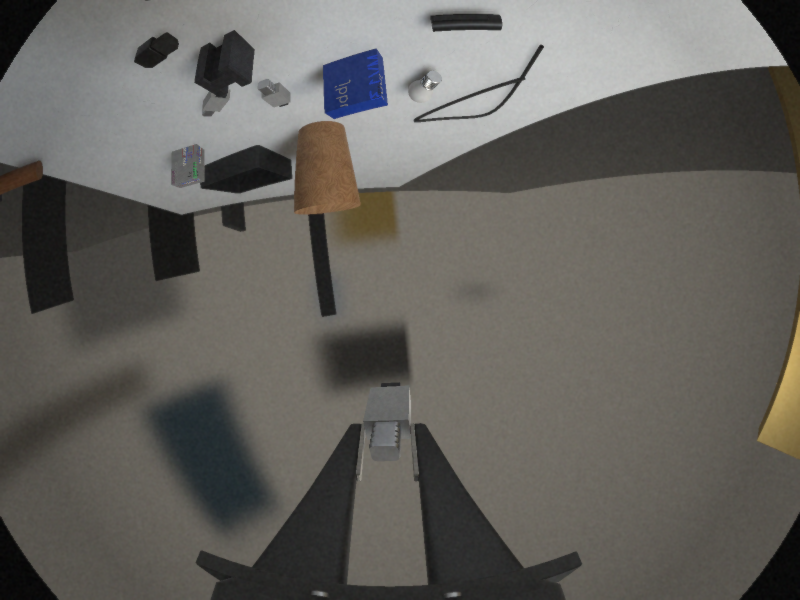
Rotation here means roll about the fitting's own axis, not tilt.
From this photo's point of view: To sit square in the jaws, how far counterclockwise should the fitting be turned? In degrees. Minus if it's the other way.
-6

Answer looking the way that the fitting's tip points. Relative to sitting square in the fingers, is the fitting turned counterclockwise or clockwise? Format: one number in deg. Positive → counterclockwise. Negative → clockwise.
6
